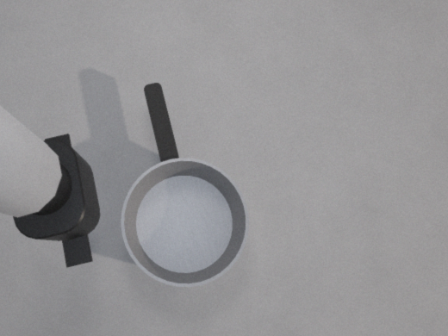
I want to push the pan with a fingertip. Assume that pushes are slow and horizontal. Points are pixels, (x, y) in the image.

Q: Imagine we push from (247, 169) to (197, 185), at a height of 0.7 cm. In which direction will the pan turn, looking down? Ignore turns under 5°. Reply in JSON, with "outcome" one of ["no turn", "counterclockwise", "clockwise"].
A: {"outcome": "counterclockwise"}
